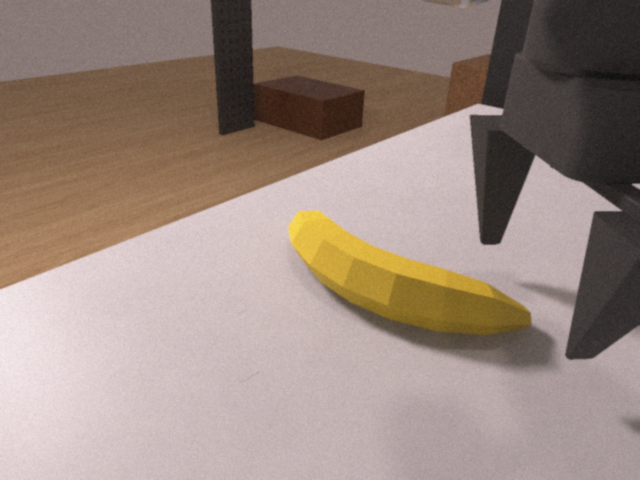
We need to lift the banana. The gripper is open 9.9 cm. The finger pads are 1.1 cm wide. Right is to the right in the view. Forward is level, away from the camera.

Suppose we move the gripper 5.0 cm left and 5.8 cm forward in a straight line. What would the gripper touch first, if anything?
The banana
